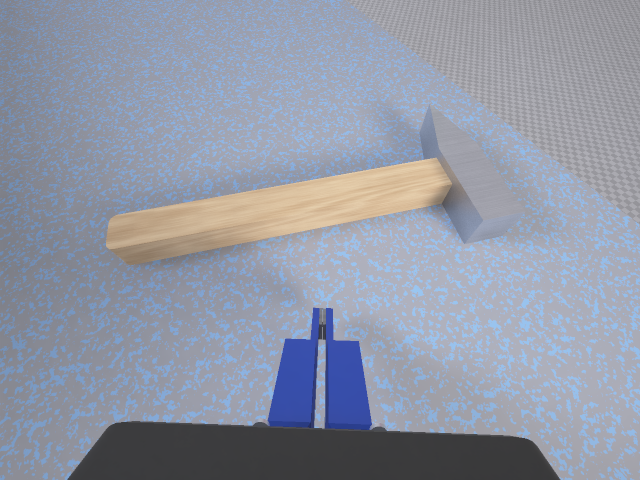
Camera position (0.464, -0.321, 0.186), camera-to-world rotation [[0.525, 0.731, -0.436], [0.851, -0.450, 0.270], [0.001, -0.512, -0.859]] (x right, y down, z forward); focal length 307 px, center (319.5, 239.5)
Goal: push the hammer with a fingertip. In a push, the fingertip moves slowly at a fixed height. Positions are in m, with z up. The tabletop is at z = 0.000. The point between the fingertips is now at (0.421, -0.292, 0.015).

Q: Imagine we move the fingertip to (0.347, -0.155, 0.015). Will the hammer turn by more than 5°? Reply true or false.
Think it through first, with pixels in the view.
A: The push goes from (322, 315) to (420, 147).
In the view, it goes mostly up.
The center of mass is at (442, 181).
The push's line passes left of the center of mass.
Pushing up, left of the center of mass, turns it clockwise.
Answer: true
